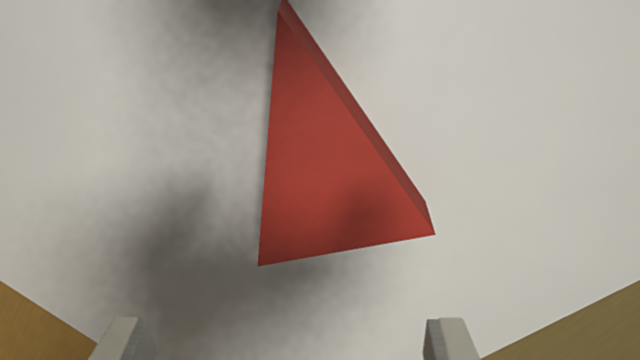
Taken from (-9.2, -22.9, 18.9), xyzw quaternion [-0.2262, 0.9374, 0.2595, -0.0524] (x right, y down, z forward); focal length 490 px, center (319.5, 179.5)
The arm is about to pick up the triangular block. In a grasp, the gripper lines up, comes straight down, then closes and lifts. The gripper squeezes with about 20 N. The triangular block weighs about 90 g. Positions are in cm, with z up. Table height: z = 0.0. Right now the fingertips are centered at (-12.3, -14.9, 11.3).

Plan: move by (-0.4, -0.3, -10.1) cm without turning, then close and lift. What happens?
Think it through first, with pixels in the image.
Open fingertips: (243, 135) and (395, 134)
Their height above the table: 1.3 cm
Way in: clear.
The fingers overlap it by 1.3 cm from their tips.
Width at the pads: 4.4 cm
Once gripped, the pads press on it about 20° from head-on.
Weight: about 90 g
Center of mass: (326, 168), 1.5 cm horizontally from the middle of where it's gripped
The pads can hold that.
Answer: It's held firmly, and lifts cleanly.

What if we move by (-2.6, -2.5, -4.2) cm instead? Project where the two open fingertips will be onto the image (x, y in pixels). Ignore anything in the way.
(314, 195) and (527, 194)
